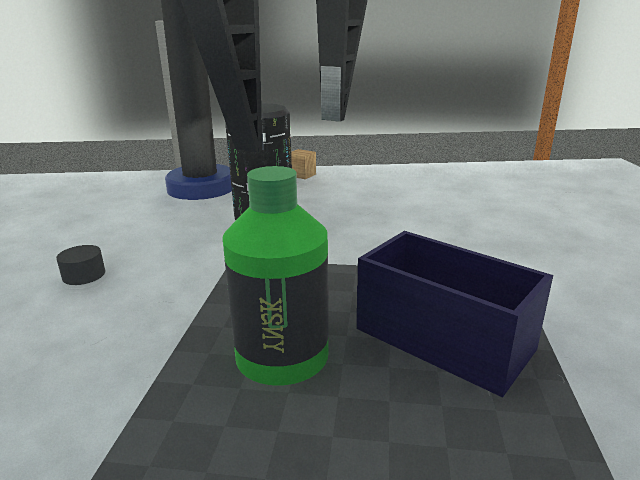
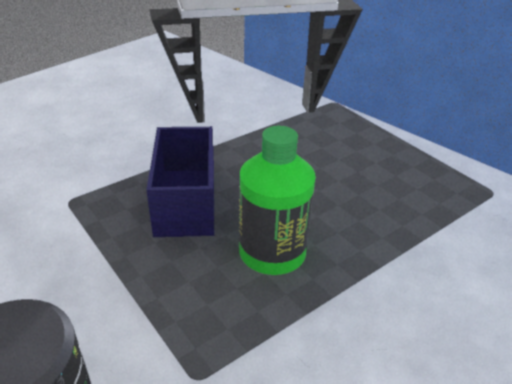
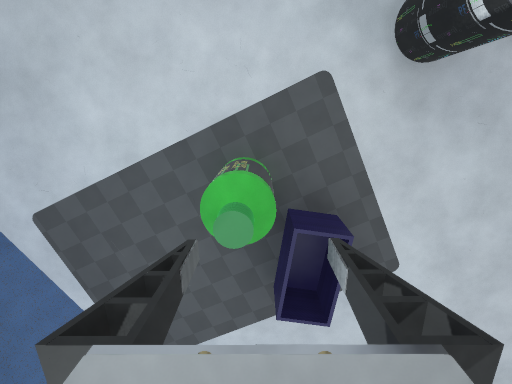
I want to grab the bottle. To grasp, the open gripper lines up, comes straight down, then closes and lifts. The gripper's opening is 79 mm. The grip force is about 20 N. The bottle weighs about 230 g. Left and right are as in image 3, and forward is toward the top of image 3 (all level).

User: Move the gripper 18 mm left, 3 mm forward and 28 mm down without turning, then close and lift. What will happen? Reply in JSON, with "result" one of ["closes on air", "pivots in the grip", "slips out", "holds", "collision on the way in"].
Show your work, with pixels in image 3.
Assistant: Open fingertips: (182, 225) and (292, 224)
Their height above the table: 119 mm
Way in: clear.
The fingers overlap it by 9 mm from their tips.
Width at the pads: 27 mm
Once gripped, the pads press on it head-on.
Weight: about 230 g
Center of mass: (241, 197), 1 mm horizontally from the middle of where it's gripped
The pads can hold that.
Answer: {"result": "holds"}

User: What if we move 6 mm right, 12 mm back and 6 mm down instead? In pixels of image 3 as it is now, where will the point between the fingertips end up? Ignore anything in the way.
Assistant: (271, 261)

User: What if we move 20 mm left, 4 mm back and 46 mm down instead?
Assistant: (237, 225)
